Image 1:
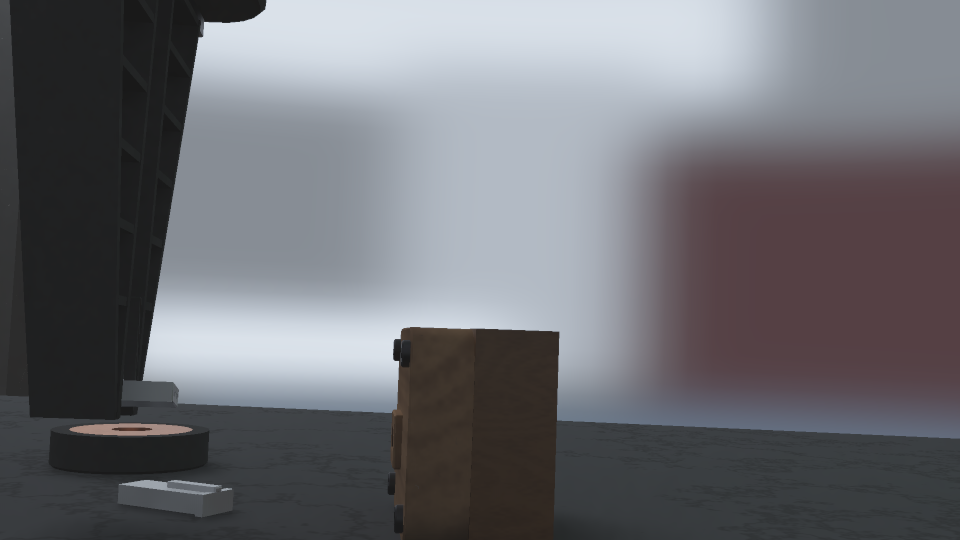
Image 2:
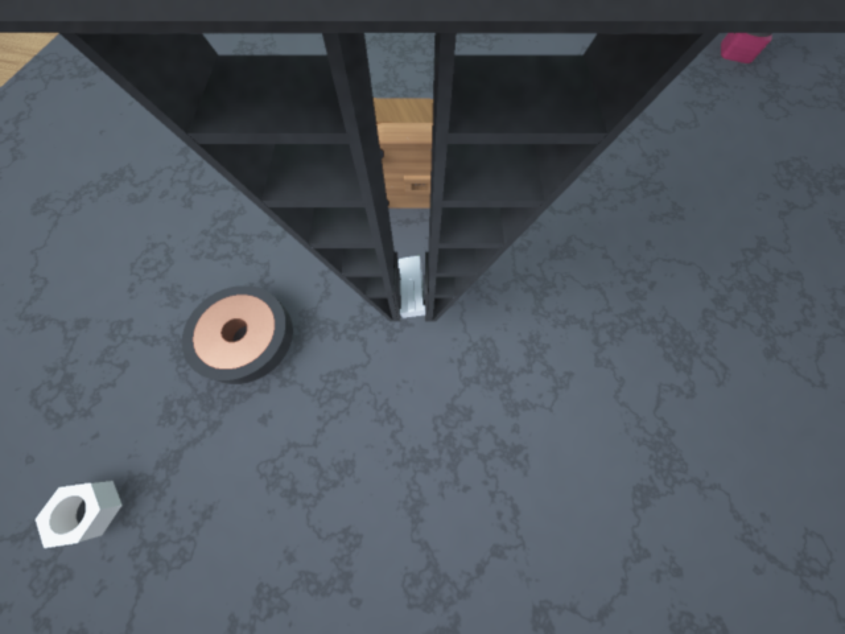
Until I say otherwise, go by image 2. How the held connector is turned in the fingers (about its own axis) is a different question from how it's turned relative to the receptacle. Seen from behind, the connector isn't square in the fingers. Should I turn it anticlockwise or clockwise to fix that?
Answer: clockwise
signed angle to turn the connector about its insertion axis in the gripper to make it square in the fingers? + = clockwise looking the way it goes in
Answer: +12°
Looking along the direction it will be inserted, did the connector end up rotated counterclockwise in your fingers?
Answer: Yes
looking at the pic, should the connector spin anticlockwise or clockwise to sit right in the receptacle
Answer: clockwise
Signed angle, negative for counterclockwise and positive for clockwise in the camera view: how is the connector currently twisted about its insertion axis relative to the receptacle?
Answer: -13°
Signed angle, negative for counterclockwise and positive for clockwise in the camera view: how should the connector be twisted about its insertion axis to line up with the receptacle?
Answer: 13°
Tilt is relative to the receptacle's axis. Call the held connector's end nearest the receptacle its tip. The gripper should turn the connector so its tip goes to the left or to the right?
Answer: So the tip goes to the right.
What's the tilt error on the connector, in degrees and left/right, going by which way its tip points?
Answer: 3° left
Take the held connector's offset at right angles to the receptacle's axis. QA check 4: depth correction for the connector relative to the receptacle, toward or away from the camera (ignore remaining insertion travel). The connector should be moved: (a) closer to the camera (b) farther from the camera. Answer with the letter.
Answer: b
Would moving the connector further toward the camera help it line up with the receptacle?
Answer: No
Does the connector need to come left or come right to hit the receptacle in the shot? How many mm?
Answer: Right, 5 mm
